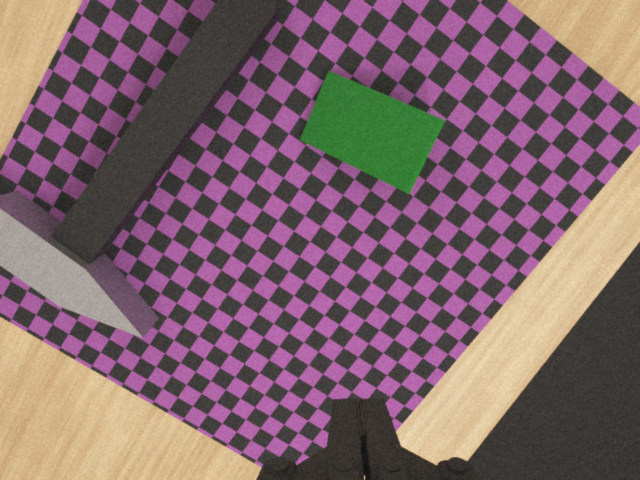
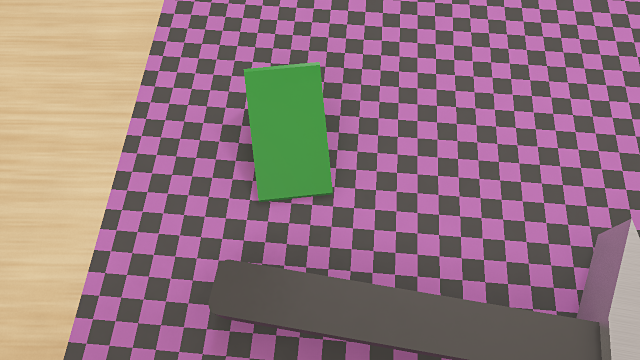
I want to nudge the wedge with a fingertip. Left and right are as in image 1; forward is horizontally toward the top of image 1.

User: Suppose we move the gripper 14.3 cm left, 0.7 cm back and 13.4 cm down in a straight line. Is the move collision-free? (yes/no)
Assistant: yes
